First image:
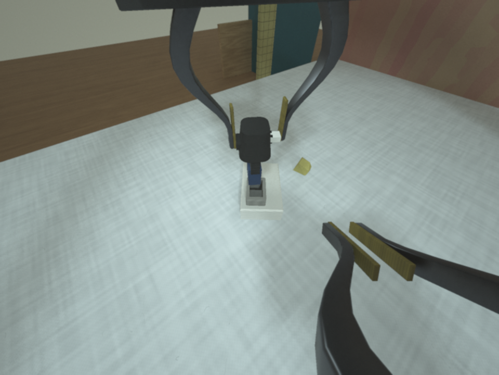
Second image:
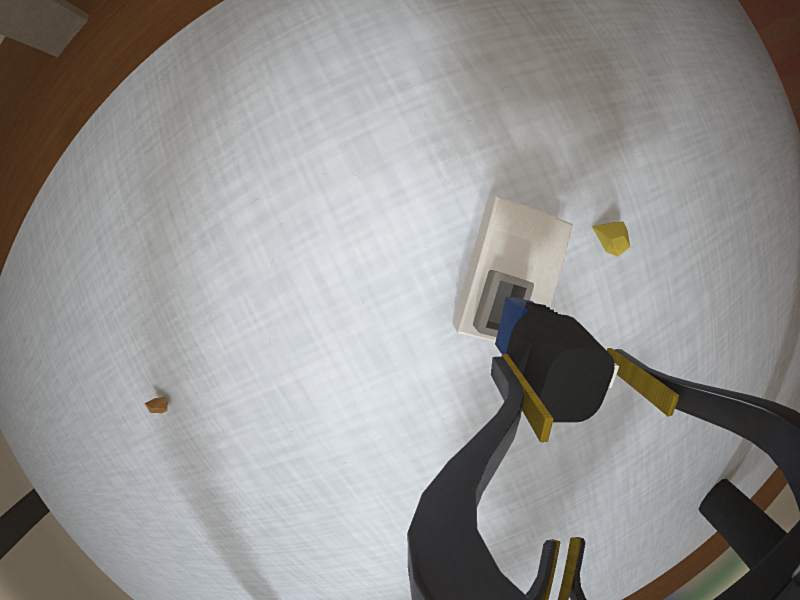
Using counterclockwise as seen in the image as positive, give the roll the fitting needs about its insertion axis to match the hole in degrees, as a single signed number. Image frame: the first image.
-6
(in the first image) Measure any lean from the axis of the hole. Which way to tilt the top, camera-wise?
Away from the camera.
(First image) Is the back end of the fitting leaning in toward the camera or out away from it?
toward
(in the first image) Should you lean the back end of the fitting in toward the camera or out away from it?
away
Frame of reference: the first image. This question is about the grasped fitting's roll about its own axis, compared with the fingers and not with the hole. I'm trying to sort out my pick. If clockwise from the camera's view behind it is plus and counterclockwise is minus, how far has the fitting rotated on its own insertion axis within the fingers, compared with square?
9°
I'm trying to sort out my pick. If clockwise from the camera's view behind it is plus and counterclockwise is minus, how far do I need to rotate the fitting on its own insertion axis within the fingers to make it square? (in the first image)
-9°
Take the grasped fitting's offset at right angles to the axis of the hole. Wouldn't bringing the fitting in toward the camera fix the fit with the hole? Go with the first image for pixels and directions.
No
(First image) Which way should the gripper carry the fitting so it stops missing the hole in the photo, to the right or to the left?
It should carry it to the right.
